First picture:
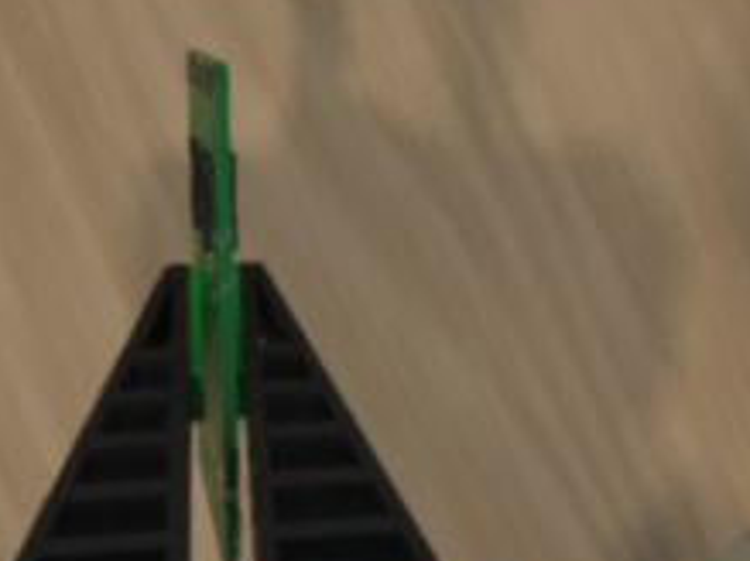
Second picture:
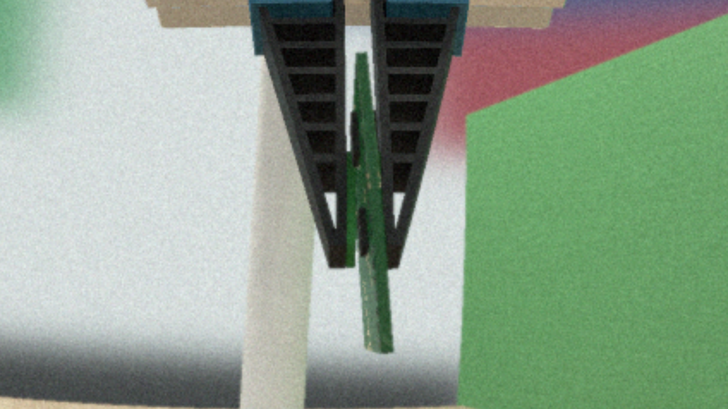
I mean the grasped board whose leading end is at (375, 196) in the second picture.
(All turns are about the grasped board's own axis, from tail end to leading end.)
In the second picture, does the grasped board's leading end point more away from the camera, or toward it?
toward
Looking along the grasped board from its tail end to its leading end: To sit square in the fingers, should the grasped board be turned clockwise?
no
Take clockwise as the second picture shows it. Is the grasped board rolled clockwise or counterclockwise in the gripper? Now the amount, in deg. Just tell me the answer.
counterclockwise, 5 deg
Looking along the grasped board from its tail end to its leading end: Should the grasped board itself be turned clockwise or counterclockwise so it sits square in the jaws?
counterclockwise
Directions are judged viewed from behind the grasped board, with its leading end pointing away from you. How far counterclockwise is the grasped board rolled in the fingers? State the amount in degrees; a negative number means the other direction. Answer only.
-5
